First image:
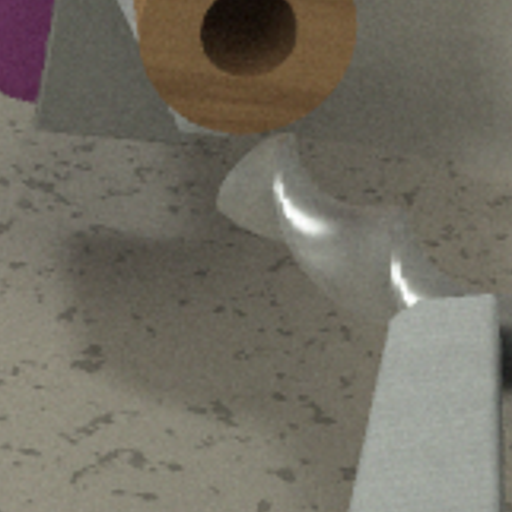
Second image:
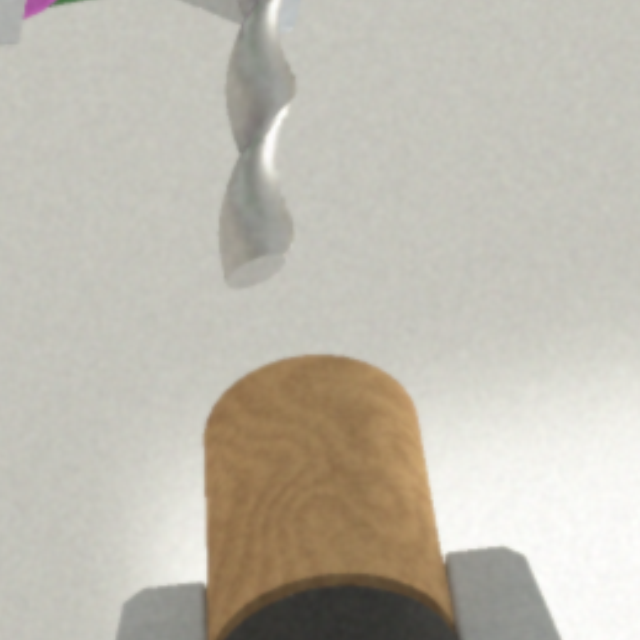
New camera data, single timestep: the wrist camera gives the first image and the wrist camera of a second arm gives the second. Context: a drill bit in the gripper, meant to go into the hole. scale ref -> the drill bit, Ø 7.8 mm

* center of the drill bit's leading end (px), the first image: [255, 172]
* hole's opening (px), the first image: [249, 31]
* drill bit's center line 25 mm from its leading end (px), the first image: [396, 273]
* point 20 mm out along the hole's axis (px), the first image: [271, 104]
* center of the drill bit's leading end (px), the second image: [255, 272]
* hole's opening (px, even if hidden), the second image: [312, 436]
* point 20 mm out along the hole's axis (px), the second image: [297, 292]
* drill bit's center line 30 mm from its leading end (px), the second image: [262, 50]
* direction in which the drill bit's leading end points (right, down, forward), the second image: [0.03, 0.76, -0.64]
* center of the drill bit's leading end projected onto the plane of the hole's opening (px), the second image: [267, 450]
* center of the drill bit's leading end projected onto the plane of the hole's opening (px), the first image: [230, 73]
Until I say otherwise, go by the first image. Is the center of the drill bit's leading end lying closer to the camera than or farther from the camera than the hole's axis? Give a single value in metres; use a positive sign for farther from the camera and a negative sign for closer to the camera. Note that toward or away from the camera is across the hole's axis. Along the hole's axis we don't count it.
0.0032
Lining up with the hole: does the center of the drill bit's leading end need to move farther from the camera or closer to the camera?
closer
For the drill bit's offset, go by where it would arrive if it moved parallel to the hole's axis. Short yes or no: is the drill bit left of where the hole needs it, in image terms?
Yes
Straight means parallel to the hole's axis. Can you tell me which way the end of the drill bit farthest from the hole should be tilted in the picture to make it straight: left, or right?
Left
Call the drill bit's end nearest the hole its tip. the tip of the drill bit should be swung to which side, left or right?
right
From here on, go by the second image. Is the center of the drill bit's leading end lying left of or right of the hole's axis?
left
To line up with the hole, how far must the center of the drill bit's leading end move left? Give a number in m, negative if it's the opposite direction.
-0.0039
